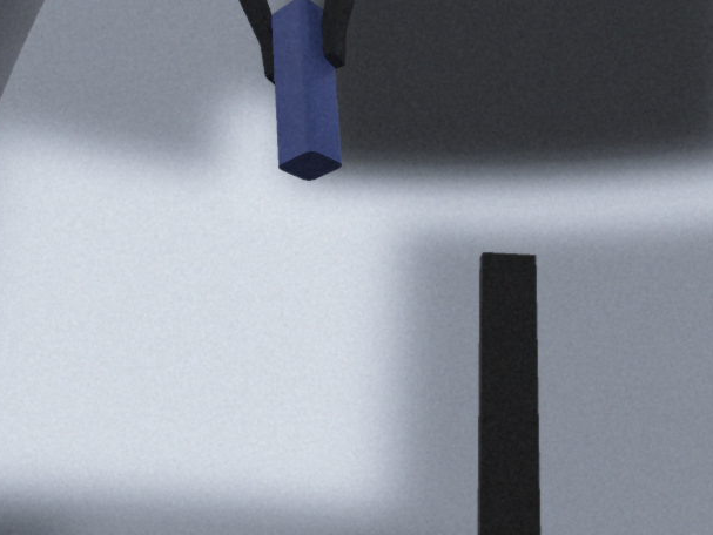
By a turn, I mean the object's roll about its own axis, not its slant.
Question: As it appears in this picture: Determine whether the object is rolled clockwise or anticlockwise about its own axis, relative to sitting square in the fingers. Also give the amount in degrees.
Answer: 15° anticlockwise
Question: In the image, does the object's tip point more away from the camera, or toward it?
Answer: Toward
